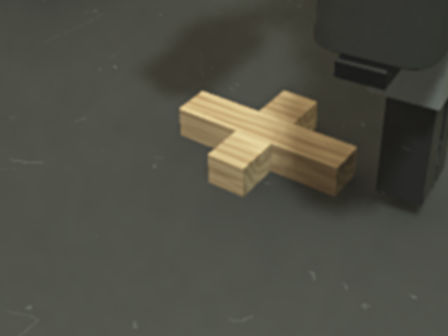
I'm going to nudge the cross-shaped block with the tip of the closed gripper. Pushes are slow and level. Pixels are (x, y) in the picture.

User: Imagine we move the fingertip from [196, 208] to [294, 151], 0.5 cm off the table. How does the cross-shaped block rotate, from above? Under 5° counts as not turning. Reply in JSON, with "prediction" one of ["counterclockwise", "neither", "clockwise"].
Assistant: {"prediction": "counterclockwise"}

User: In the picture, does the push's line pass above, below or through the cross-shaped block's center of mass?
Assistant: Below it

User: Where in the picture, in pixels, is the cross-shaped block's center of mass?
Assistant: [264, 140]

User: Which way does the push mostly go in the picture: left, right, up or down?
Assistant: right
